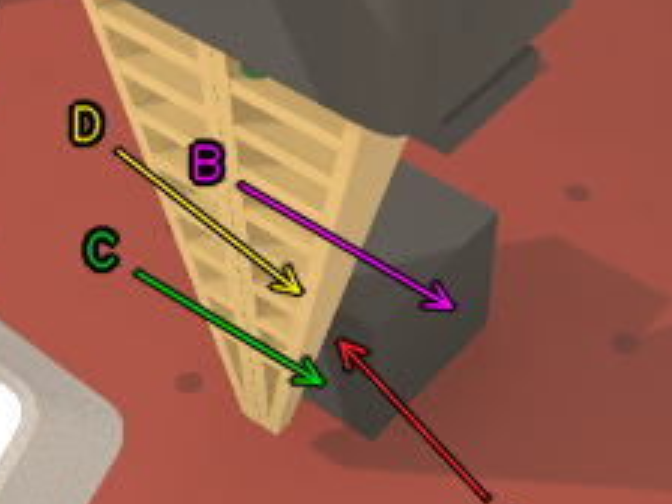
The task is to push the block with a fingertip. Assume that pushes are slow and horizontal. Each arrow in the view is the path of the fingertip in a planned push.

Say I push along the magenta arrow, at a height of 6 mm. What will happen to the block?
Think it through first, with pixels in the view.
The push goes from [240, 185] to [450, 306].
In the view, it goes mostly right.
The center of mass is at [378, 293]. Projected to the push's height, it's at [377, 328].
The push's line passes above the center of mass.
Pushing right, above the center of mass, turns it clockwise.
Answer: It slides, and turns clockwise by about 60° (seen from above).
